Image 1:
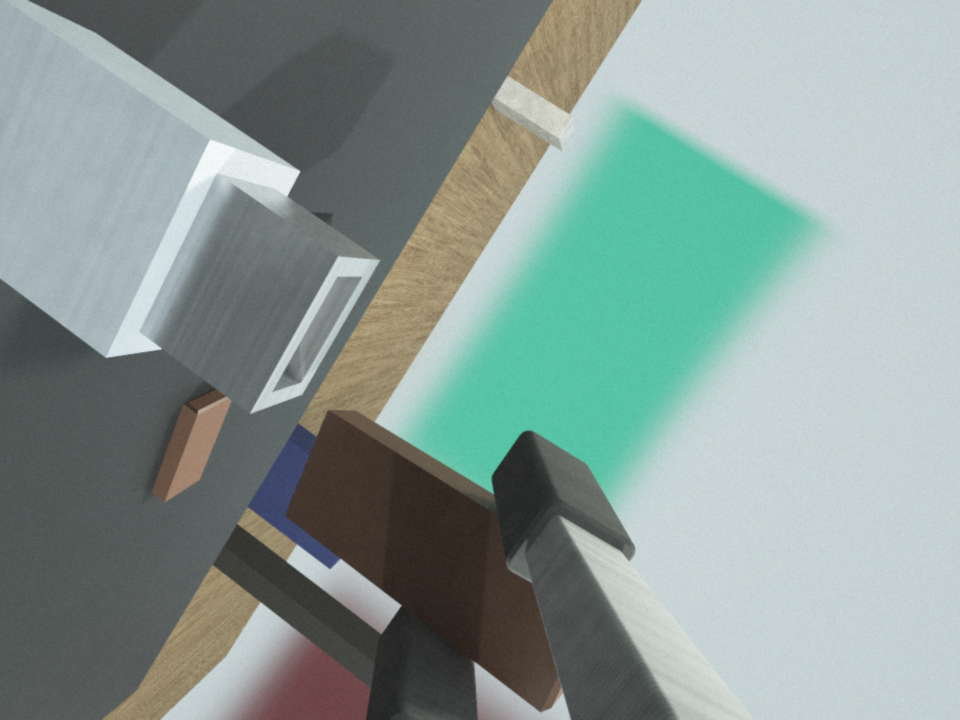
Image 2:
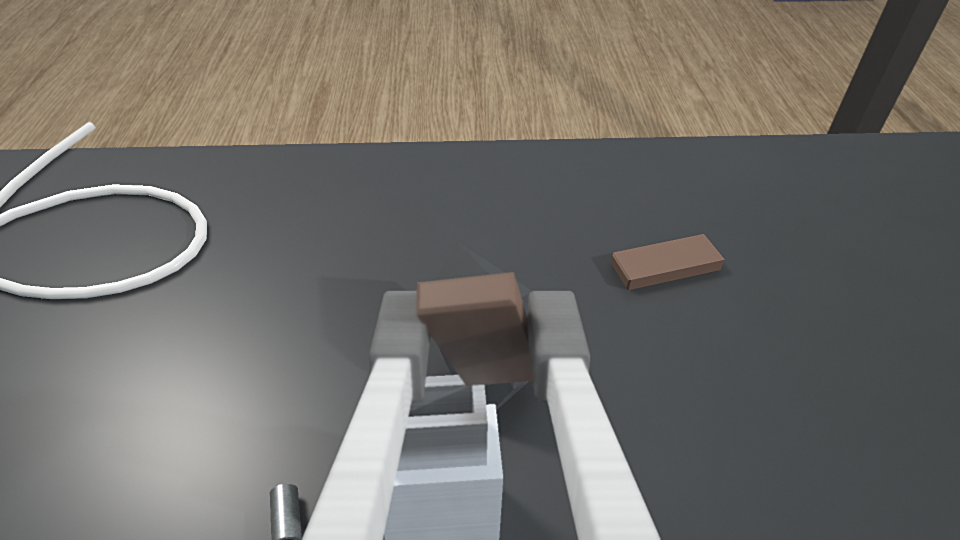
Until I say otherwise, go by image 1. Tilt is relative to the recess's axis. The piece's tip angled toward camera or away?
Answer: away
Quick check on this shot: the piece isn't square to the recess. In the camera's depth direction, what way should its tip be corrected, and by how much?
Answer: Toward the camera, 21.0°
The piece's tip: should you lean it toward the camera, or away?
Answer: toward
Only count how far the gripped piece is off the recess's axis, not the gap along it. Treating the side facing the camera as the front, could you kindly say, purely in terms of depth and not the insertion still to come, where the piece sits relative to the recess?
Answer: Behind it
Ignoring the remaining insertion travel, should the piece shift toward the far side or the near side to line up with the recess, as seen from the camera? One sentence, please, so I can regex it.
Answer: It should shift toward the near side.
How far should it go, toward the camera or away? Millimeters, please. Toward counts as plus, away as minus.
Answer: +9.2 mm
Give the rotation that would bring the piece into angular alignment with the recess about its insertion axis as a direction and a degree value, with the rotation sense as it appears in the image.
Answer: anticlockwise 4.1 deg
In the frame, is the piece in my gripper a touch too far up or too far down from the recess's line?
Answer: down
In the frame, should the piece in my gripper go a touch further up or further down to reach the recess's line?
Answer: up
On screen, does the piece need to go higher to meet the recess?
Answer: Yes
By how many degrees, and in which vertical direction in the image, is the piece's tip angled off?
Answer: 3.3° down
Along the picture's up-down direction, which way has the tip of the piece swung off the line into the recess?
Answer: Downward
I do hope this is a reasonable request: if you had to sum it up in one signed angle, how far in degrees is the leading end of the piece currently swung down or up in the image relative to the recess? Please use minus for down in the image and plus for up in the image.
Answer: -3.3°
